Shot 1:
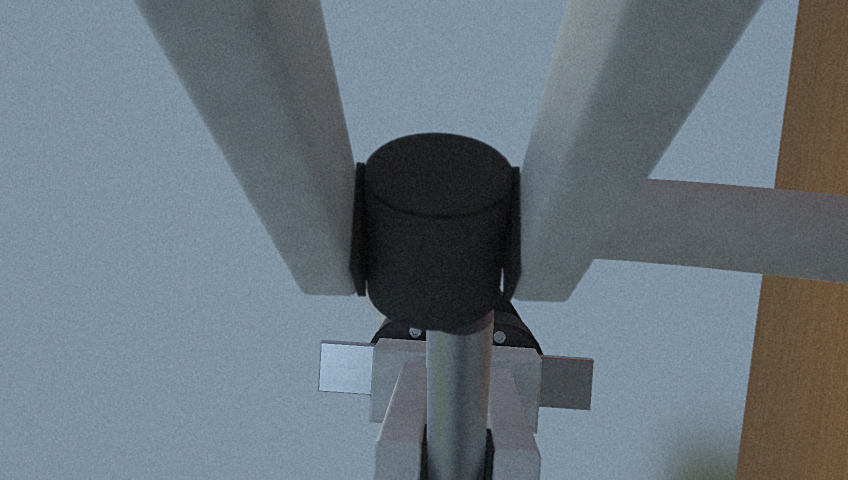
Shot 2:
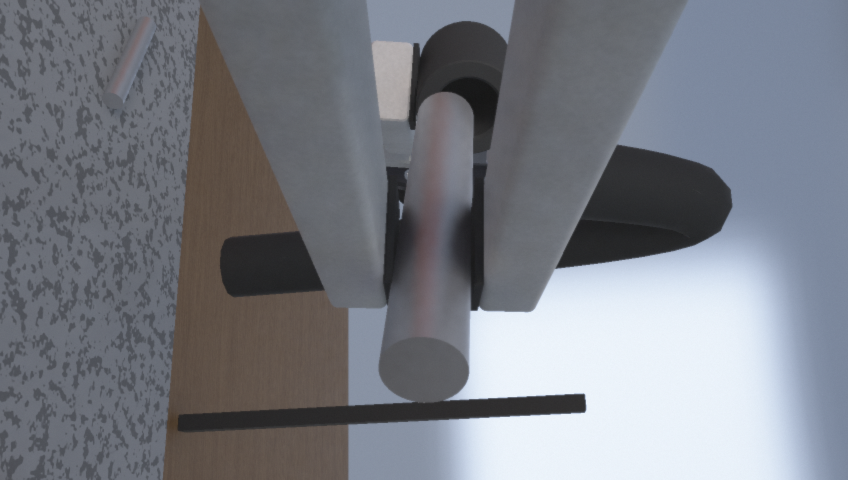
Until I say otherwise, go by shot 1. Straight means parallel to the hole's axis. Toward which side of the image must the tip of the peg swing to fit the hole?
Right

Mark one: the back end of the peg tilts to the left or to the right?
right

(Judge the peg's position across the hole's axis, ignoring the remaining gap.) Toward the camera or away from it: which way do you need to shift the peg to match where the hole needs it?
Toward

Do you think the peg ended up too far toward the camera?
No

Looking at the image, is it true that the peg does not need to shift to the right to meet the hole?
Yes
